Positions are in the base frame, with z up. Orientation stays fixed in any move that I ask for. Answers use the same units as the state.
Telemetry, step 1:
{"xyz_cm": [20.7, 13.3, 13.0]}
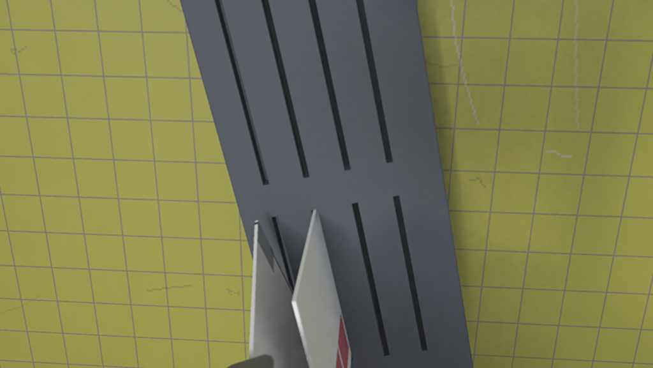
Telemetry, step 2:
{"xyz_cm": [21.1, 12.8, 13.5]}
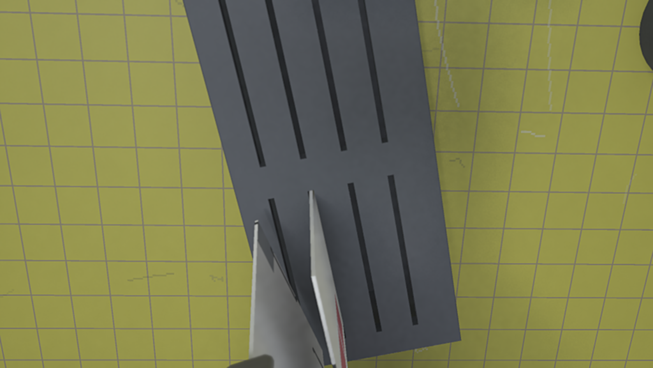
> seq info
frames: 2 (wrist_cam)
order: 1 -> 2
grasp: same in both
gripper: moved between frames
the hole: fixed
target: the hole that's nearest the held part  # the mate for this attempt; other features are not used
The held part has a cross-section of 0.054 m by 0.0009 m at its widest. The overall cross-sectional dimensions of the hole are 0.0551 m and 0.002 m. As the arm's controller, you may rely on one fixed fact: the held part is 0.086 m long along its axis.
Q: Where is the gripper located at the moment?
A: [21.1, 12.8, 13.5]

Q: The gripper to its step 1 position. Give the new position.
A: [20.7, 13.3, 13.0]
